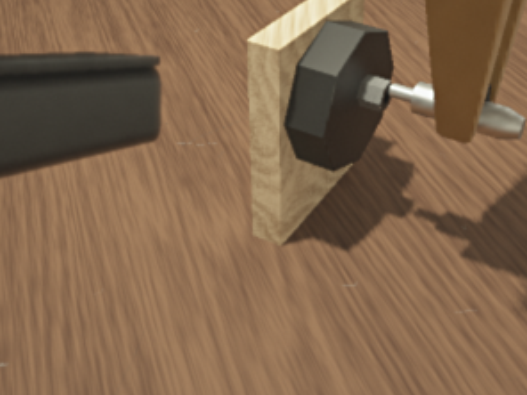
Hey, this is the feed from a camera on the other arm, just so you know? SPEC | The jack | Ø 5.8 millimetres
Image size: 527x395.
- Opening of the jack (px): (386, 97)
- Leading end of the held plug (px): (390, 89)
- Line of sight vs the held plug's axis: 70°
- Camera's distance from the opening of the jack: 28.2 cm
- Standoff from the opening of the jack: 1.7 mm
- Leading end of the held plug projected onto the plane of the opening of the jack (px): (386, 88)

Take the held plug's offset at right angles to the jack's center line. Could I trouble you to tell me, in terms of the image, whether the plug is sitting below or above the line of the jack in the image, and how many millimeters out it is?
Above, 3.2 mm

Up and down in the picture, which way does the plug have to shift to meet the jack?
Down

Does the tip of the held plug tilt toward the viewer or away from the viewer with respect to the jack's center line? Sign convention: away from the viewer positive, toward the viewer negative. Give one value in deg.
0
